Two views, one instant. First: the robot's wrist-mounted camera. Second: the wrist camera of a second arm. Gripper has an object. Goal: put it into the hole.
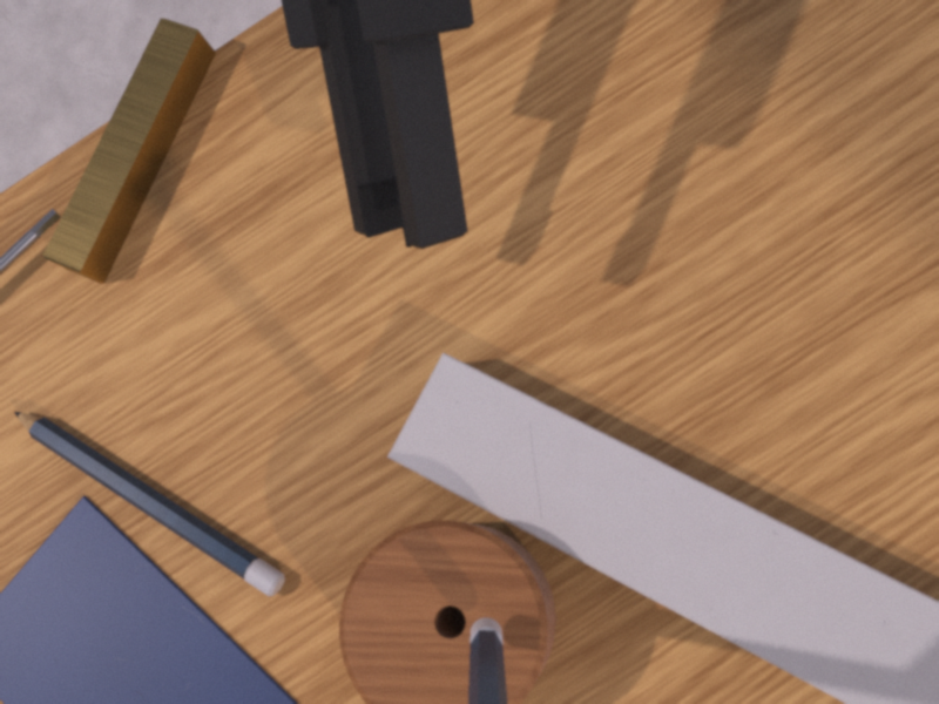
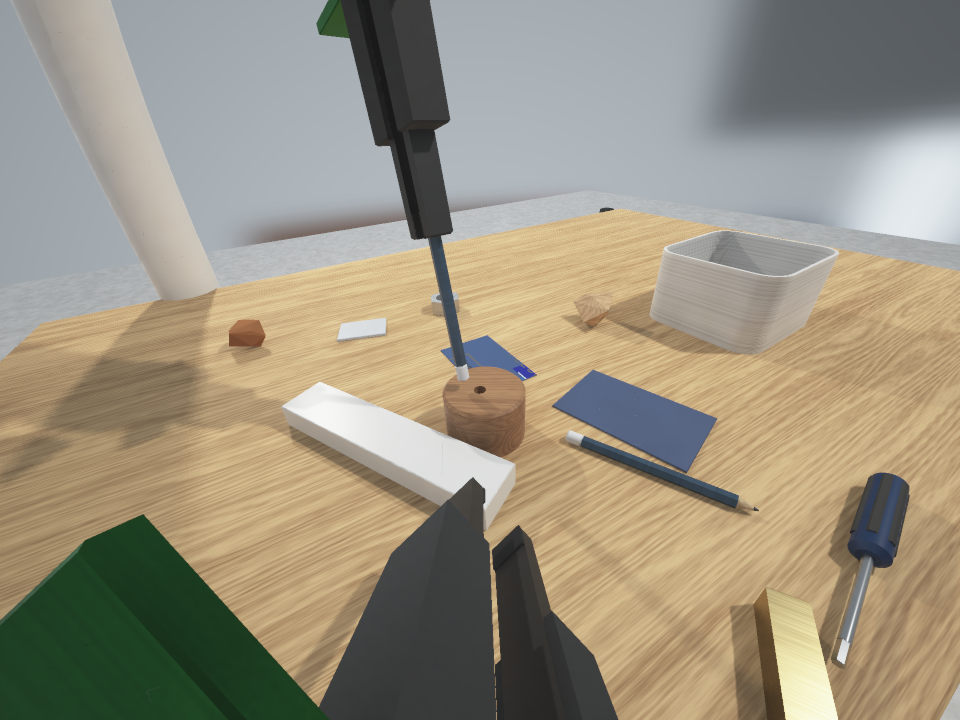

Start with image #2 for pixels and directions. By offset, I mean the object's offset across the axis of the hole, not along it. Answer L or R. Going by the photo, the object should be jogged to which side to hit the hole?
R
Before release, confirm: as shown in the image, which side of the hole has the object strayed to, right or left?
Left
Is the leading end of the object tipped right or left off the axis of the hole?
Right
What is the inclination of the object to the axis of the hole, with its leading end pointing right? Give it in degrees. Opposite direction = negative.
+6
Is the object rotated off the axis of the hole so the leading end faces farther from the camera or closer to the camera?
Closer
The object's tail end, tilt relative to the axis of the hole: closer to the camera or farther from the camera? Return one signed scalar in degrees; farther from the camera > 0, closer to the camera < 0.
+11
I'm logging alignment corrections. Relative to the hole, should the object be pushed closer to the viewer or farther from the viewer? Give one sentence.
It should be pushed closer to the viewer.
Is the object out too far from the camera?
Yes
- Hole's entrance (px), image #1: (450, 622)
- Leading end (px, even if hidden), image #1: (486, 632)
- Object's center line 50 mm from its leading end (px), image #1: (487, 700)
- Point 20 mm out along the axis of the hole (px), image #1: (436, 628)
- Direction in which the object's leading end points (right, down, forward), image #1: [0.01, 0.02, 1.00]
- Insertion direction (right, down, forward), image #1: [0.14, 0.20, 0.97]
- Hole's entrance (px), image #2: (479, 389)
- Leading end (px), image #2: (463, 379)
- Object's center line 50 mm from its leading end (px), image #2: (448, 306)
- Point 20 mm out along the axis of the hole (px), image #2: (478, 365)
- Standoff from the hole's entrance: 7.4 mm
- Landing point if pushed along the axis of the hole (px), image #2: (464, 388)
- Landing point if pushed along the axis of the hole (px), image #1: (489, 629)
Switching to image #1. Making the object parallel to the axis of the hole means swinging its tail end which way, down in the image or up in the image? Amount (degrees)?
Up, 10°
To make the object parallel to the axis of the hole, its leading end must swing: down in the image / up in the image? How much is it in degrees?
Down, 10°
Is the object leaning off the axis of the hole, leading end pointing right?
No
